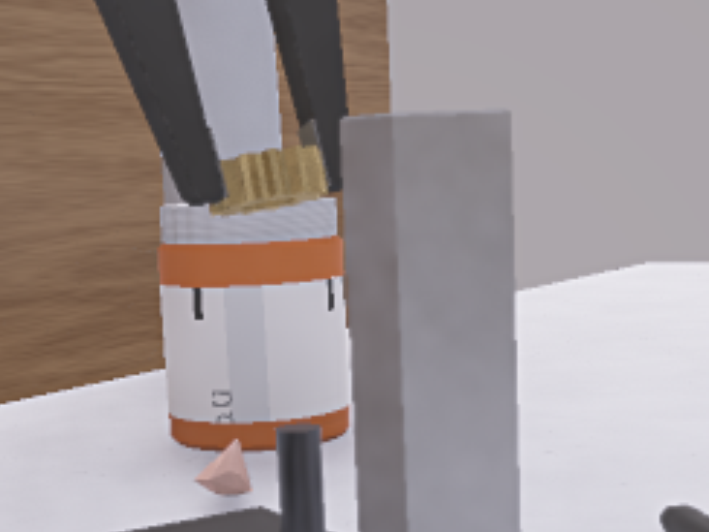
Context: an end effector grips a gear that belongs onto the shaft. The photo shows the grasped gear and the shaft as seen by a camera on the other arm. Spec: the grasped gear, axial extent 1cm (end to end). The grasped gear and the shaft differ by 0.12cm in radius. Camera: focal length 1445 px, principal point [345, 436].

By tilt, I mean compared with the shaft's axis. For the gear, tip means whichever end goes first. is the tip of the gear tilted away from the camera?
no

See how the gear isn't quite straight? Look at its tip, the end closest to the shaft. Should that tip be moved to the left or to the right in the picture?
Left

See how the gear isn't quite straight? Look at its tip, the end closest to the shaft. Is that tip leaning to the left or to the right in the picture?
Right

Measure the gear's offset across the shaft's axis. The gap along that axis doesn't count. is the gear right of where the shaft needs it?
no

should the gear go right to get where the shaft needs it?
yes
